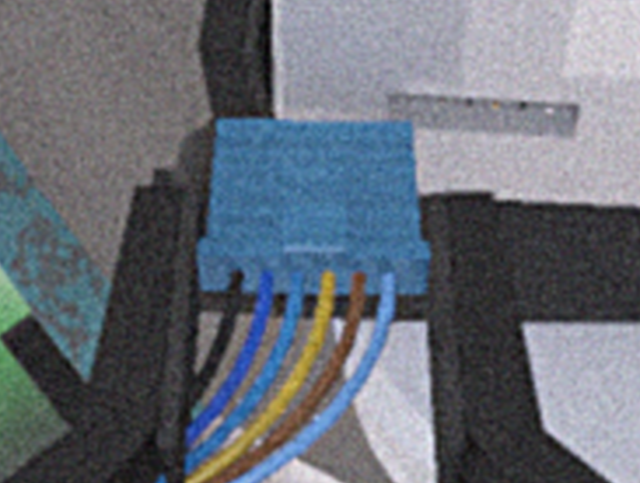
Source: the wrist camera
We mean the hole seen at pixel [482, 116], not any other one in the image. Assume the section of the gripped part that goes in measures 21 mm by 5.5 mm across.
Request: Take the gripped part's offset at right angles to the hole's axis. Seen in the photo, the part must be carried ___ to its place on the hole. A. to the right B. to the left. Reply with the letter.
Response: A

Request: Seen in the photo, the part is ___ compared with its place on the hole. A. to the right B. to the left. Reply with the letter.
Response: B

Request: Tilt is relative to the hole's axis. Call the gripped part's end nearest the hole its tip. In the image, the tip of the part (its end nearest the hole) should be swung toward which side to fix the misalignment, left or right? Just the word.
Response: right

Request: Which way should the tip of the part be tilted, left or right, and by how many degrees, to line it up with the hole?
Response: Right, 5.0 degrees

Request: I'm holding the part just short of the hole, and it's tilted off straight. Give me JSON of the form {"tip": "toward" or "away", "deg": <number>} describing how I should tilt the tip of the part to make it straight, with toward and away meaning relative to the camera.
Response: {"tip": "toward", "deg": 2.9}

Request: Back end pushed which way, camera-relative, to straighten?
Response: Away from the camera.
